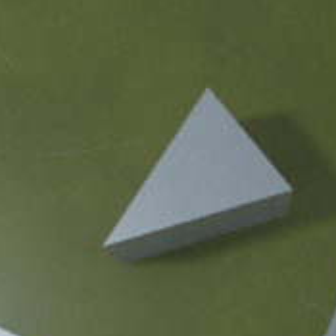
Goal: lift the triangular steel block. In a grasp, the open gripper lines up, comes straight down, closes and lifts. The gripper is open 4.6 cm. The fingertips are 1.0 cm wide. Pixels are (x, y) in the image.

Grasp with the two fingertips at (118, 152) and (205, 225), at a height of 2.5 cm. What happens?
A finger hits the triangular steel block on the way in.
